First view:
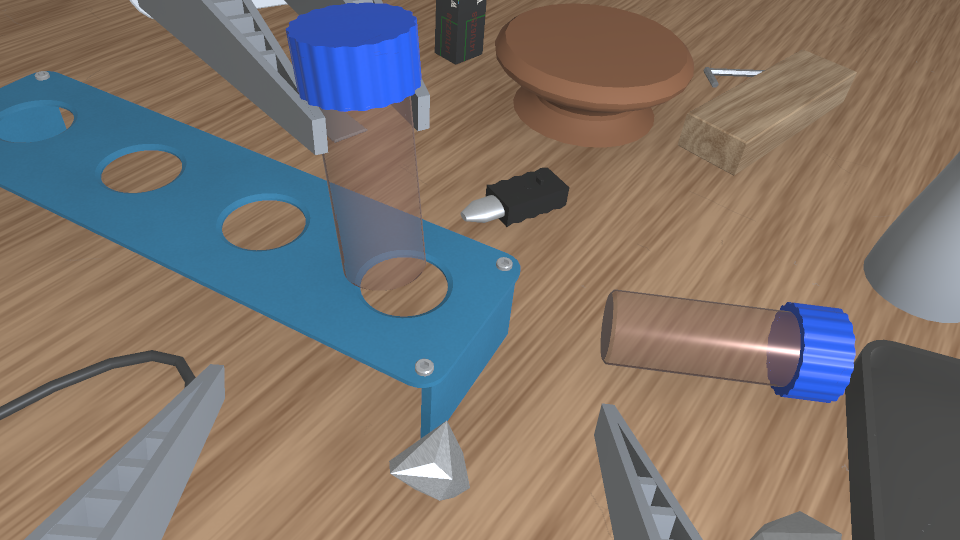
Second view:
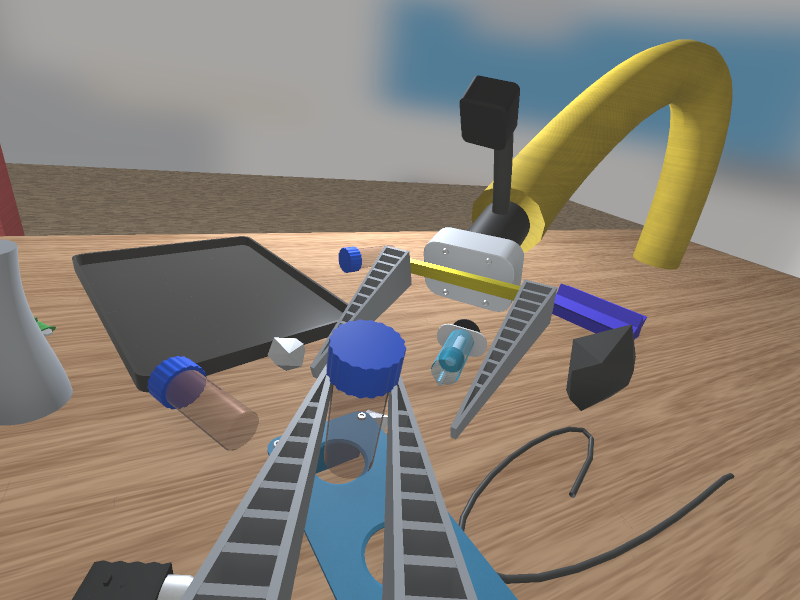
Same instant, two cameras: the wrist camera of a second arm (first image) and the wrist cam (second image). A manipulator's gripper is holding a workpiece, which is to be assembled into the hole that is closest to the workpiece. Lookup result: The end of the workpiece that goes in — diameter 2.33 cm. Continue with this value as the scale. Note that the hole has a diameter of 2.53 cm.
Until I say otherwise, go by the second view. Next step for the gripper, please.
Tilt the workpiece's back end 2° to the left and 7° further from the camera, pivoting on its tip. Move the workpiece 5 mm to the left and 3 mm further from the camera. Then push it straight in.
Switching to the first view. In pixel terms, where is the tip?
(385, 267)
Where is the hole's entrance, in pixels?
(404, 282)
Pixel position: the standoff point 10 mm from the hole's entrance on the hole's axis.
(404, 256)
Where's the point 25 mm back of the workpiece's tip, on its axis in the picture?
(374, 191)
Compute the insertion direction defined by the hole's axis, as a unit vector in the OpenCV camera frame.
[-0.07, 0.73, 0.68]
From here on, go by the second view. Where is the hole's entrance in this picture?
(338, 460)
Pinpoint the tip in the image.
(349, 457)
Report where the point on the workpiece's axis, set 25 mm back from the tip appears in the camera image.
(355, 421)
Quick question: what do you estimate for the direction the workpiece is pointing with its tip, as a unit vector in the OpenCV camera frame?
[-0.17, 0.83, 0.54]
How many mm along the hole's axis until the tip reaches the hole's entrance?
6 mm
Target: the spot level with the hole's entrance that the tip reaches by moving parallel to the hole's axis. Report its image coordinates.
(348, 465)
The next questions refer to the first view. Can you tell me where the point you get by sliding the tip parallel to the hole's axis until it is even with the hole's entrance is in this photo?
(385, 281)
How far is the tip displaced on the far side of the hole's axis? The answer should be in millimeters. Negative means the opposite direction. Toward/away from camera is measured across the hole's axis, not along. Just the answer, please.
+1
